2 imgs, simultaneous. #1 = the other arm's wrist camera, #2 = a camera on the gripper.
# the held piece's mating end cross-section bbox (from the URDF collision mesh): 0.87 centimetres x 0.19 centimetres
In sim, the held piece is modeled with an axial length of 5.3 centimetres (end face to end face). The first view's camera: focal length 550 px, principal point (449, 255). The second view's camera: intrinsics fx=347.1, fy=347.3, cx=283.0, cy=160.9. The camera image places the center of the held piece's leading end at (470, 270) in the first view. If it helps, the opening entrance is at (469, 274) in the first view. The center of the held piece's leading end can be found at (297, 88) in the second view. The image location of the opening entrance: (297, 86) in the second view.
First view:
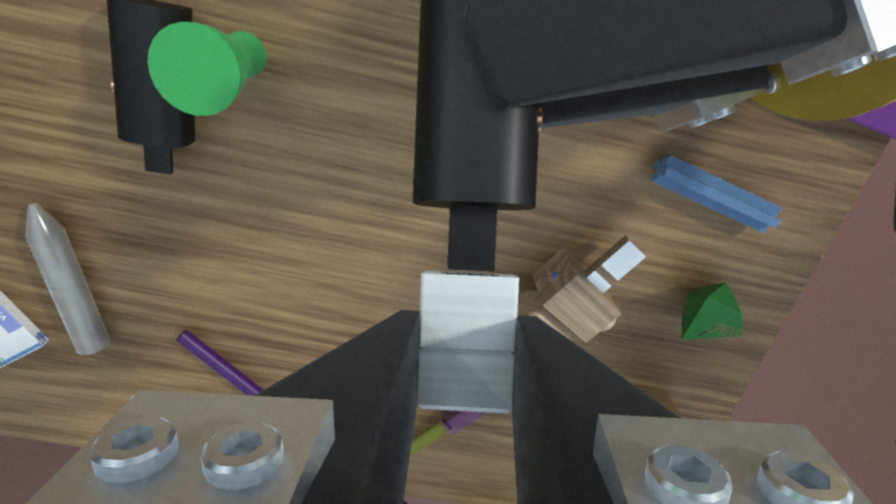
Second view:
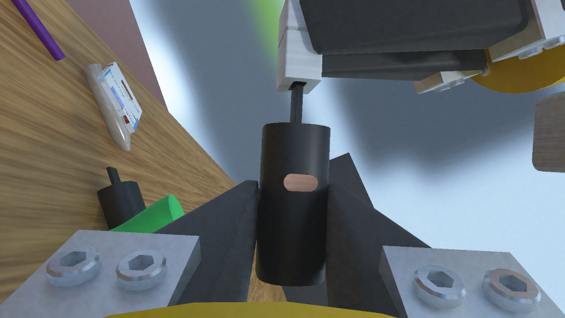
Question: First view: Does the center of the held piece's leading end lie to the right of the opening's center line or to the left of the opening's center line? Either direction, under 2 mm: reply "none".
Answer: none
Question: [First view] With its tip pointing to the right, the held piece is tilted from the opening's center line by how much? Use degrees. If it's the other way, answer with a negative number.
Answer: 0
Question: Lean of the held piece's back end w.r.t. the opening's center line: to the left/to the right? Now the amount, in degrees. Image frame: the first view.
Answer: 0 degrees
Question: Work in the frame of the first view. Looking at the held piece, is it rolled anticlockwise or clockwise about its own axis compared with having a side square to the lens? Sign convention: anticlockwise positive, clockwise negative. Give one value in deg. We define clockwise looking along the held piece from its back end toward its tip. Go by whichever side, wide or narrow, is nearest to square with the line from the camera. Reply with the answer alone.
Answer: 0
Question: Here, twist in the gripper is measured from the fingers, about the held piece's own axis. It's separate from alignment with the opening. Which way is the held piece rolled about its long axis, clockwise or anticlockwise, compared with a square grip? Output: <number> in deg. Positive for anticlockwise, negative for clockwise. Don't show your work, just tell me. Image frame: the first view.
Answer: -10
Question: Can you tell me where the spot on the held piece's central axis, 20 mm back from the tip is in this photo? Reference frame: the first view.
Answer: (475, 160)
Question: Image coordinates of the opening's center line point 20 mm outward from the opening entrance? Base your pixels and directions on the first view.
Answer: (474, 164)
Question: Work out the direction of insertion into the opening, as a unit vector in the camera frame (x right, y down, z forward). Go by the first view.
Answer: [-0.04, 1.00, 0.02]
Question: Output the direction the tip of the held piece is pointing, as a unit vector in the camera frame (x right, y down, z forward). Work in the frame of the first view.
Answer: [-0.04, 1.00, 0.02]
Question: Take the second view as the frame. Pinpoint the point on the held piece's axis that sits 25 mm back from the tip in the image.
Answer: (293, 174)
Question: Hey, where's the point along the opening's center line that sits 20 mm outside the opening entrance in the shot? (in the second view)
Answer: (294, 154)
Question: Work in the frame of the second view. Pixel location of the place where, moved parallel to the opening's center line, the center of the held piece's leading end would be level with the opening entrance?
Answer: (297, 86)
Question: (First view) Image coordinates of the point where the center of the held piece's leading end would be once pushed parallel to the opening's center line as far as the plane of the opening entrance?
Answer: (470, 274)
